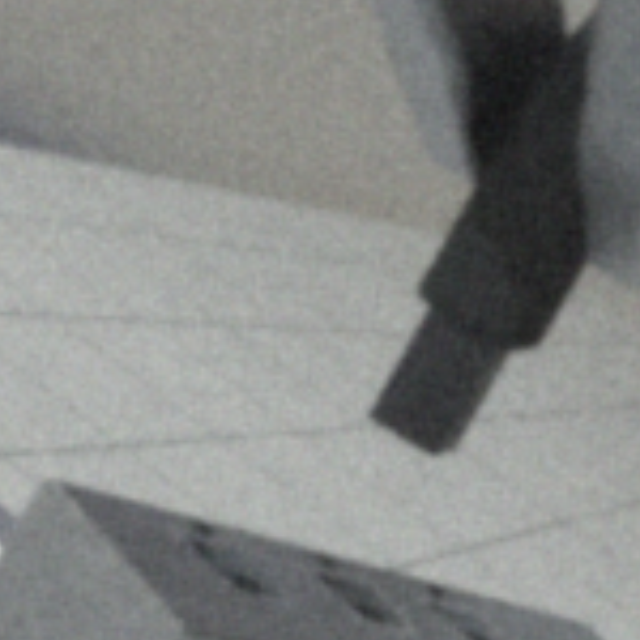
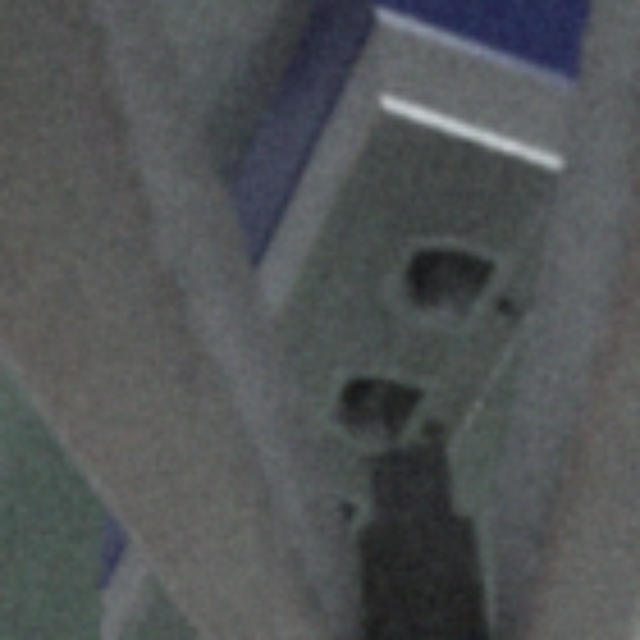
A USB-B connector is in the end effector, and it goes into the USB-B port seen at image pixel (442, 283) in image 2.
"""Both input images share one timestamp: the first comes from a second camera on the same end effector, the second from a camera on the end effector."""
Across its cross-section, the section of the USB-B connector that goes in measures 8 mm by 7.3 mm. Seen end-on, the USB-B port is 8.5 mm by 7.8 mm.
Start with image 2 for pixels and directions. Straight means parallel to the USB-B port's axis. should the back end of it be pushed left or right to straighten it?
left
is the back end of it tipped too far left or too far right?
right
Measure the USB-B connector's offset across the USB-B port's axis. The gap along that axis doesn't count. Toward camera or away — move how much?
9 mm toward the camera.
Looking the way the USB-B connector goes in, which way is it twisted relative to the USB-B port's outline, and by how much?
Counterclockwise, 26.7°
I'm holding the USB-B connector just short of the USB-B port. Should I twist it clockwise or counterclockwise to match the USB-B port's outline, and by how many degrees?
Clockwise, 26.7 degrees.
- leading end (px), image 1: (412,435)
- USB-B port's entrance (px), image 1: (240,571)
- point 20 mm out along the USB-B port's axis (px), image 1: (360,382)
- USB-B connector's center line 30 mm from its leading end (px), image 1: (572,154)
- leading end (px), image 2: (408,475)
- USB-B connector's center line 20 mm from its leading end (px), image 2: (424,621)
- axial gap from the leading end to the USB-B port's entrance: 17 mm
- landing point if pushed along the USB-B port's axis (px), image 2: (402,359)
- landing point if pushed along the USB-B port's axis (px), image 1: (314,589)
